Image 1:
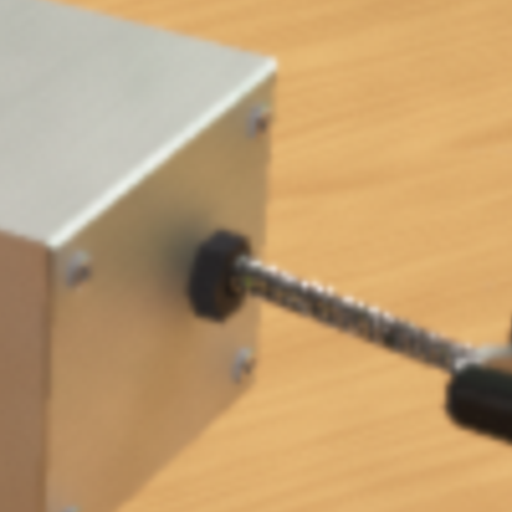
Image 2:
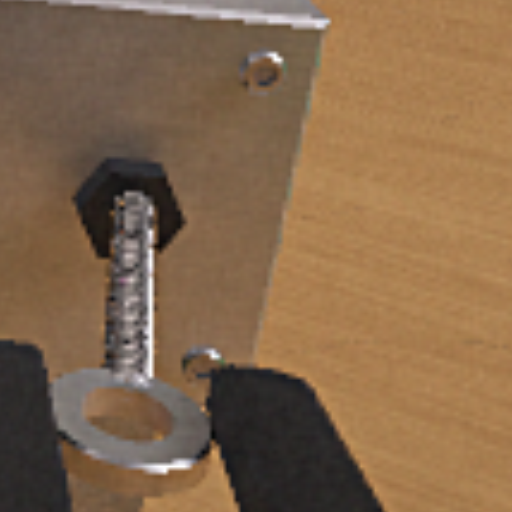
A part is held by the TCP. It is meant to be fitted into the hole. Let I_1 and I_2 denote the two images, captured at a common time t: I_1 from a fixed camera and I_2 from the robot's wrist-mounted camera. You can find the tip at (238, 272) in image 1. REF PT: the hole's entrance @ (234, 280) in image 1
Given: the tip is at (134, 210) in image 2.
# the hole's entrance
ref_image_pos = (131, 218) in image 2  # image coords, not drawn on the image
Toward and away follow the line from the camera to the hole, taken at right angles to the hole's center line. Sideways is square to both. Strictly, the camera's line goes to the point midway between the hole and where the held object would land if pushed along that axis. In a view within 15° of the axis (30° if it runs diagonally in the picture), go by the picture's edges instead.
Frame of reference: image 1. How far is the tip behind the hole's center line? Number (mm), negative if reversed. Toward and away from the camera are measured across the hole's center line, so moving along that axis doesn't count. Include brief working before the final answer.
Image 1: tip at (238, 272), hole at (234, 280)
Image 2: tip at (134, 210), hole at (131, 218)
Let g be the gap along the axis, d the offset away from image 1's camera, and s the offset downward in image 1
s ≈ -0.9 mm
In image 1 it looks 0.2 mm out along the axis: 0.92 g + 0.38 d = 0.2
In image 2 it looks 0.5 mm across the axis (right is positive): 0.55 d - 0.83 s = 0.5
Solving: g = 0.4 mm, d = -0.4 mm
=> -0.4
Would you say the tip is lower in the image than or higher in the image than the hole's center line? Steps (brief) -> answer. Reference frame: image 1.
Tip at (238, 272), hole at (234, 280)
Gap along the axis ≈ 0.4 mm
Pushed straight in, it lands at (235, 272)
Its miss has a component of 8.1 px toward the top of the picture
Scale that way ≈ 8.73 px/mm
Offset = 8.1 / 8.73 = 0.9 mm
=> Higher
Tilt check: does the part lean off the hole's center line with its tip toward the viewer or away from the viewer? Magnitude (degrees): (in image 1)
9° away
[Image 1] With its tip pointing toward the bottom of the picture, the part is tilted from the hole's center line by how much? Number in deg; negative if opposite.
-5
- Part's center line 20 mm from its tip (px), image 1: (379, 328)
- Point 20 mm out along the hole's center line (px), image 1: (390, 324)
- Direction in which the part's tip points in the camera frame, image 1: [-0.78, -0.38, 0.50]
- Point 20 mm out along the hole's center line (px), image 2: (169, 324)
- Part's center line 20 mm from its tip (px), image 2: (130, 310)
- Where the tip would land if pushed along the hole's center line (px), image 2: (133, 208)
